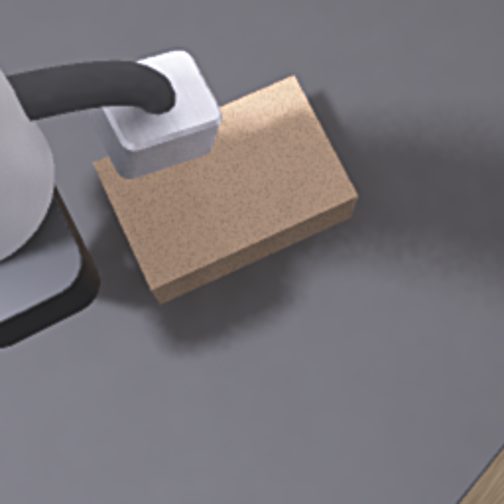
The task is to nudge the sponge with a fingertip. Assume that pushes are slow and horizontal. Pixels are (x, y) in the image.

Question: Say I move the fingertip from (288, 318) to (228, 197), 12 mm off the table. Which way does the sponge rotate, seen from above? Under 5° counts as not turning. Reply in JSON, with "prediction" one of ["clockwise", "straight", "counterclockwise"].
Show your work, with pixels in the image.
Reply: In the image, it goes mostly up.
The center of mass is at (226, 191).
The push's line passes through the center of mass.
Pushing up, through the center of mass, slides it with almost no turn.
Answer: {"prediction": "straight"}
